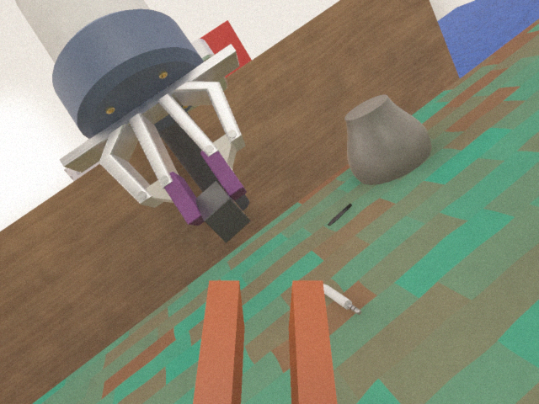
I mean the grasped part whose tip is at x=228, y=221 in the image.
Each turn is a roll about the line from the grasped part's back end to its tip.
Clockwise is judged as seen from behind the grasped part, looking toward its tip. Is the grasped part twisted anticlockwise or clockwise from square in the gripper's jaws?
Clockwise
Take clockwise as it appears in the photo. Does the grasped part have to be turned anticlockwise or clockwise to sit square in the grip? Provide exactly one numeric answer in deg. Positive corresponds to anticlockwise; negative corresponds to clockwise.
-6
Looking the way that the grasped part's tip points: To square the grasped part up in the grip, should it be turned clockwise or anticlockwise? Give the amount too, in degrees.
Anticlockwise, 6°
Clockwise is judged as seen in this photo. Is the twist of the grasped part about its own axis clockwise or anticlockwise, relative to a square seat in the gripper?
Anticlockwise
